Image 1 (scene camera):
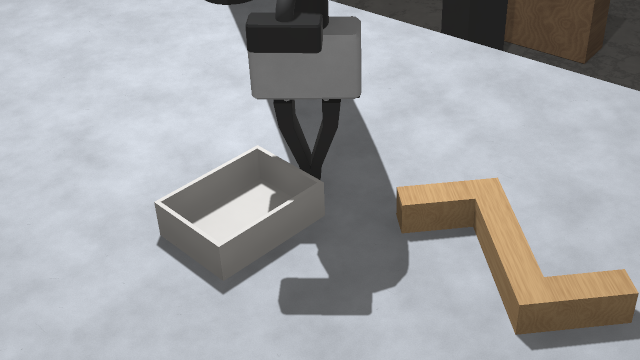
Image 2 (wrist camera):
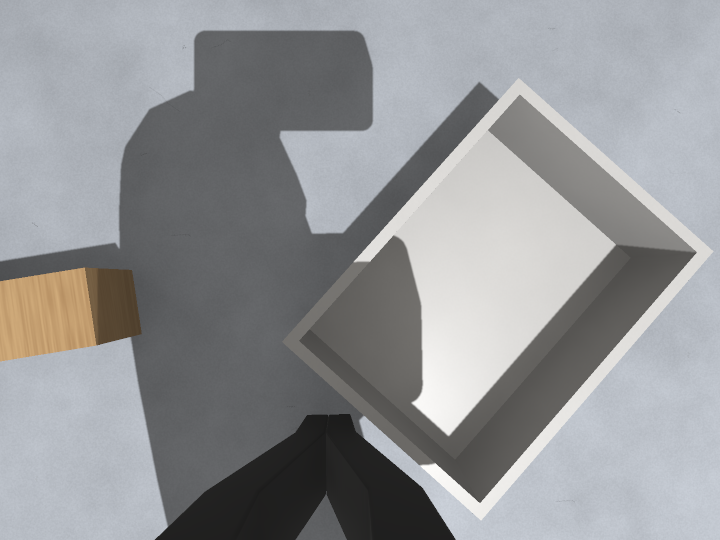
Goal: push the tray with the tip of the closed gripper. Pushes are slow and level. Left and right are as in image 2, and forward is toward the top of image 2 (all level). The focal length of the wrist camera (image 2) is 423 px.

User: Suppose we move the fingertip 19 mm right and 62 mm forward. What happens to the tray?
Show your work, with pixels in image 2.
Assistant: The push goes from (328, 443) to (377, 280).
In image 2, it goes mostly up.
The center of mass is at (478, 293).
The push's line passes left of the center of mass.
Pushing up, left of the center of mass, turns it clockwise.
Answer: It slides, and turns clockwise by about 30° (seen from above).

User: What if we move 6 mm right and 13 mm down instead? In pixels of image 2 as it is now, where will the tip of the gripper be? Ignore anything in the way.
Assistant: (345, 431)
